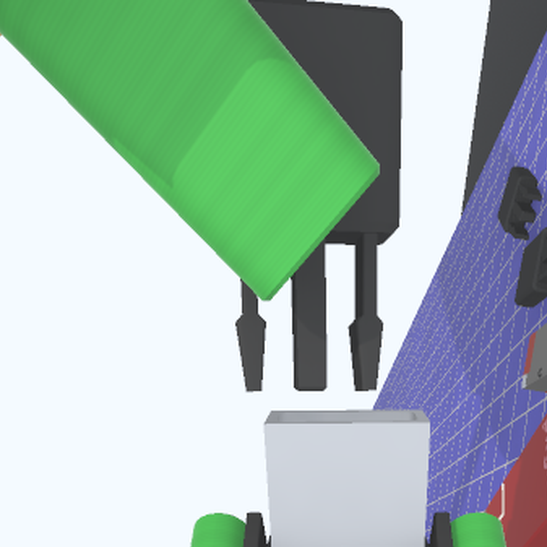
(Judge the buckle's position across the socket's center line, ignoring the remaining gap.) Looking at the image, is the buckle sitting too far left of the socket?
Yes

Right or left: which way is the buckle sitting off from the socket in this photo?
left

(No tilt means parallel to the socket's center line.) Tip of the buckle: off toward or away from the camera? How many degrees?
Toward, 8°

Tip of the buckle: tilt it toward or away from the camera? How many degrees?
Away, 8°

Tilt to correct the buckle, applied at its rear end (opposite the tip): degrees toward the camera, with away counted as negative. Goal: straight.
8°
